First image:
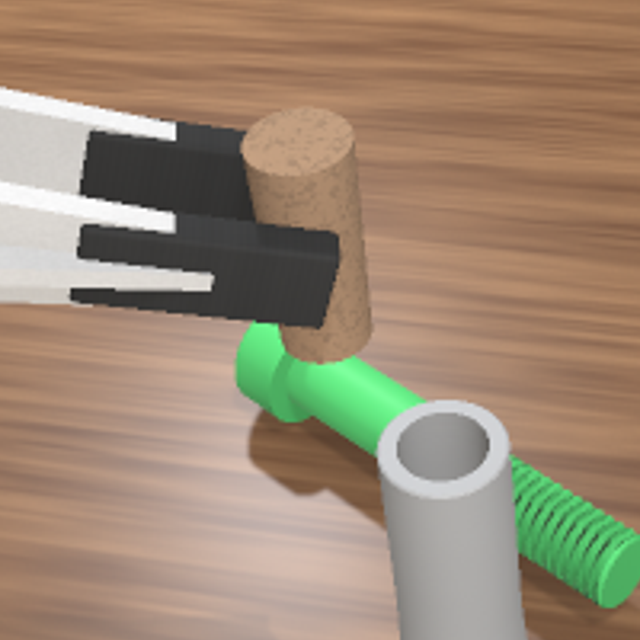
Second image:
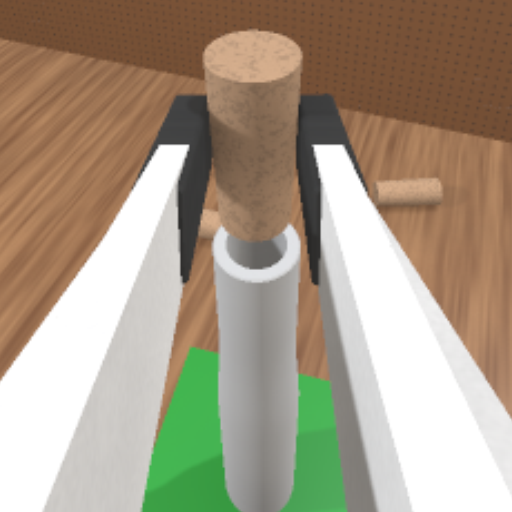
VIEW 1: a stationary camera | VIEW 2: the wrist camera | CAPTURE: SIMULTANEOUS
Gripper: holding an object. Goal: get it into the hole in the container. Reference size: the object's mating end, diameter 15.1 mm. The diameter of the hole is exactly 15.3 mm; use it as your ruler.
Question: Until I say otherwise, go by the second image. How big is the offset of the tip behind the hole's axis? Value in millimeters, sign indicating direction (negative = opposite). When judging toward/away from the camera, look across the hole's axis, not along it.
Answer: -16
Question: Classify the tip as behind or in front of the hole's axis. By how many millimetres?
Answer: 16 mm in front
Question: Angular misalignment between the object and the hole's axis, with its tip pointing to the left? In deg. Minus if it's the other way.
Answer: 0.0
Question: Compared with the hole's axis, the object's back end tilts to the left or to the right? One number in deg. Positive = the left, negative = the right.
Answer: 0.0
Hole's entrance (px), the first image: (442, 446)
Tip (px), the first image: (326, 331)
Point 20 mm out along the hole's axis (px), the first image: (433, 357)
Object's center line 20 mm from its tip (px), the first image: (311, 232)
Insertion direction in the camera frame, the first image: [0.08, 0.80, 0.59]
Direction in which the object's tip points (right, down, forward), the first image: [0.08, 0.80, 0.59]
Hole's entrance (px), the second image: (256, 243)
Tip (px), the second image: (254, 213)
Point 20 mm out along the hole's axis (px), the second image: (255, 185)
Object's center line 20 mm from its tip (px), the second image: (253, 134)
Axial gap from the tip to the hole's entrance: 28 mm
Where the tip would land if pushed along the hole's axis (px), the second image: (256, 300)
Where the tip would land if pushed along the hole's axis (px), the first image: (345, 459)
